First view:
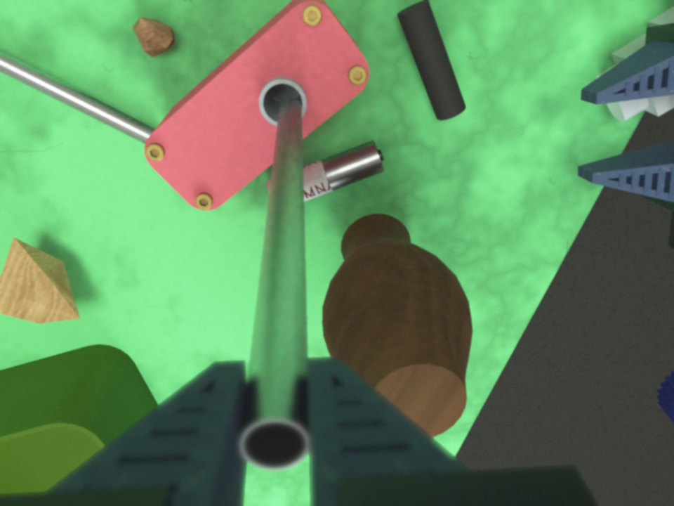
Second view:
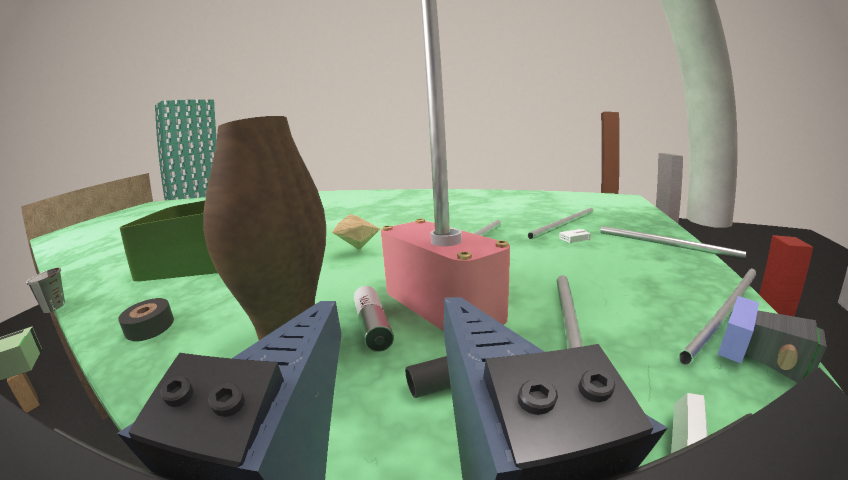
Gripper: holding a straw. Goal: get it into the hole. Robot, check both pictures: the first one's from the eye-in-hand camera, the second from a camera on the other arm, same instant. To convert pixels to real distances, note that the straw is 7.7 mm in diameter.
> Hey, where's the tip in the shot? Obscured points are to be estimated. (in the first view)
[290, 109]
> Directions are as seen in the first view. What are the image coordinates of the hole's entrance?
[282, 103]
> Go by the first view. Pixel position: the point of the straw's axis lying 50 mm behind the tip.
[288, 153]
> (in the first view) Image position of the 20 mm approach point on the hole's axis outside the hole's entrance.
[281, 118]
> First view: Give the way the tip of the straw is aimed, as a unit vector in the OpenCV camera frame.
[-0.06, -0.45, 0.89]
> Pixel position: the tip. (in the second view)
[442, 231]
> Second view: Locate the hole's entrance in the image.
[446, 232]
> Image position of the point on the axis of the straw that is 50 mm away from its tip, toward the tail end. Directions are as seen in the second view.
[437, 133]
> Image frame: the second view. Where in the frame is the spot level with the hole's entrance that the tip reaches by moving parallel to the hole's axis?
[442, 233]
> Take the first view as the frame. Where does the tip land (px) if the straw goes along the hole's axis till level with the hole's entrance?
[290, 108]
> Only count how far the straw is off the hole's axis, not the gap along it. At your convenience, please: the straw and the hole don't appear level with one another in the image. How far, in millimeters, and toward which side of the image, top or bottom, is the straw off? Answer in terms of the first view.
Toward the bottom, 2 mm
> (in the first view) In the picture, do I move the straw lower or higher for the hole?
Move it higher in the picture.
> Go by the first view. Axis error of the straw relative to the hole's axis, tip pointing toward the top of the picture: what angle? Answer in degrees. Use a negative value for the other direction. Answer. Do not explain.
0
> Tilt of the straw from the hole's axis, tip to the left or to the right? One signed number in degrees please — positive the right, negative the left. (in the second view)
0
